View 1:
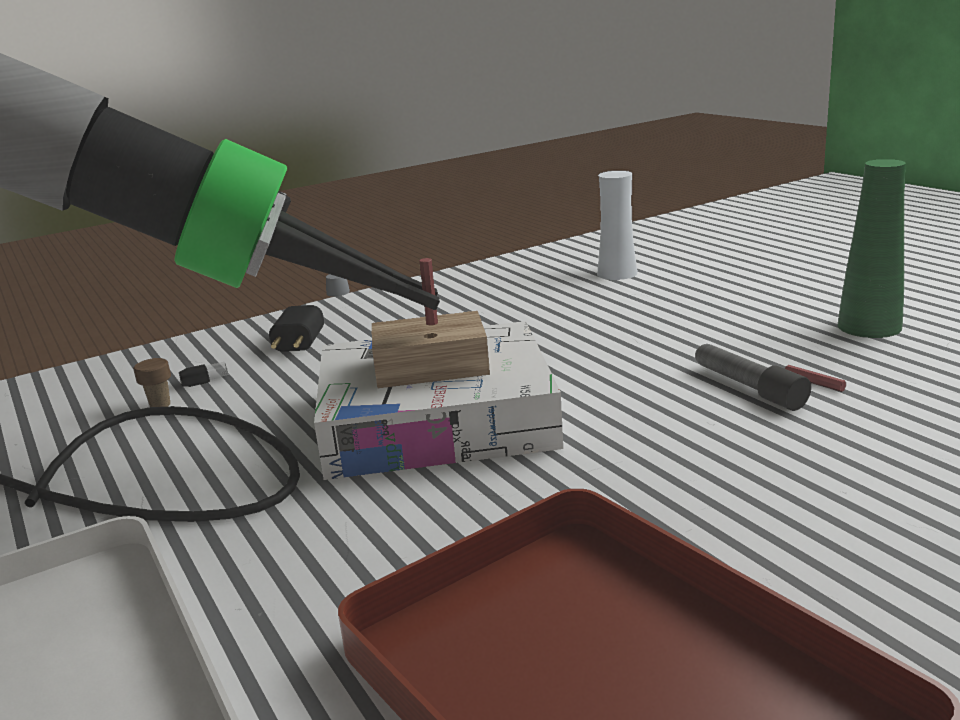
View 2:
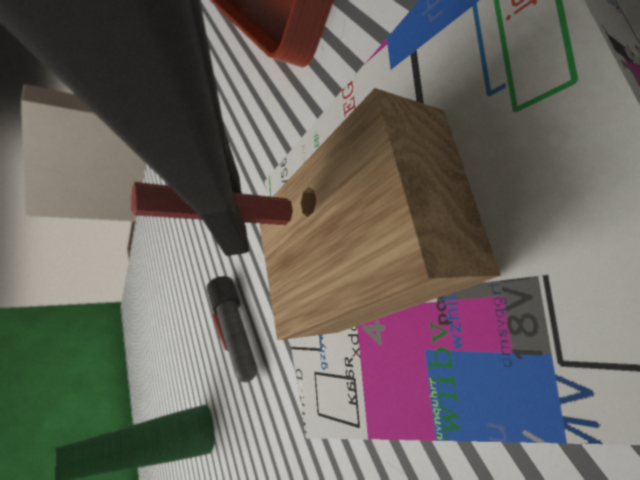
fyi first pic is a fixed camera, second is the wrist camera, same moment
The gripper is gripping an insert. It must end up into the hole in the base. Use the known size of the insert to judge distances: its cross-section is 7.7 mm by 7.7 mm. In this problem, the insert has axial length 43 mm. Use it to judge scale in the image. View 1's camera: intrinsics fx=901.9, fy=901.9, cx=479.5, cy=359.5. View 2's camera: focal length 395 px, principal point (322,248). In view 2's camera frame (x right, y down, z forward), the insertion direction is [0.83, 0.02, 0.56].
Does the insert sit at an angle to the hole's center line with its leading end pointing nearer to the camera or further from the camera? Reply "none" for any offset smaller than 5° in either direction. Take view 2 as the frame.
none
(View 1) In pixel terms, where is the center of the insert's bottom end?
(432,323)
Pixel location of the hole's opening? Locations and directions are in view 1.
(430,335)
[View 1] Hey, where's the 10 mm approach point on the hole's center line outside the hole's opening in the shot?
(429,321)
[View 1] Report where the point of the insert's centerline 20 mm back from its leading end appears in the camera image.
(429,294)
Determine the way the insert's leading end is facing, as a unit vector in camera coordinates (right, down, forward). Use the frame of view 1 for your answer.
[0.08, 0.91, 0.40]
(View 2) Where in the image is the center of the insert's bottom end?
(287,211)
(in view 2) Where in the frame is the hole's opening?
(308,201)
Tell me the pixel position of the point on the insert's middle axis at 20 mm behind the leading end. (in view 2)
(223,206)
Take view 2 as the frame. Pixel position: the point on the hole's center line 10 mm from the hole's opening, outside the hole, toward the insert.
(280,199)
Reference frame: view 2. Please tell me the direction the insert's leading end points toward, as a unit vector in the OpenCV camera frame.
[0.83, 0.02, 0.56]
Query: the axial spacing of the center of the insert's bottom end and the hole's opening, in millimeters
7.2
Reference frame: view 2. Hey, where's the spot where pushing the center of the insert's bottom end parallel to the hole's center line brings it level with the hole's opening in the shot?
(306,213)
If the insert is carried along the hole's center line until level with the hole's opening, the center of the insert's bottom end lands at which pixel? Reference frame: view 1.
(433,333)
